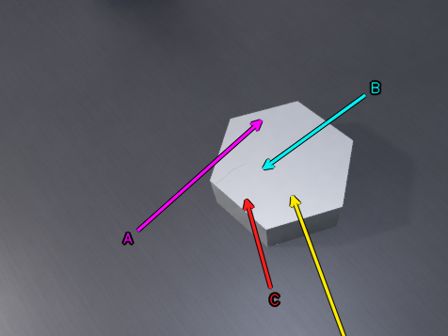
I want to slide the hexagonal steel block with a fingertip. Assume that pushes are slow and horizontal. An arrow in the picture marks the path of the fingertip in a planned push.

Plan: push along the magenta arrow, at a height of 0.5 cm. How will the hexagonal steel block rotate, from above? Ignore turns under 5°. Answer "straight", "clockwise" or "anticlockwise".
clockwise
